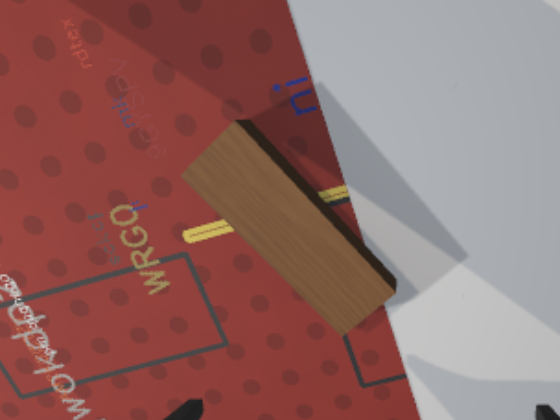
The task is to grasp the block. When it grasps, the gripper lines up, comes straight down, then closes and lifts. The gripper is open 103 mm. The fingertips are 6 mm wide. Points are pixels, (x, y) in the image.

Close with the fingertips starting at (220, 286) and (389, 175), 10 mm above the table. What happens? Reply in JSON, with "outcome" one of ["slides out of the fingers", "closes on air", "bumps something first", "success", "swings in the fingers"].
{"outcome": "success"}
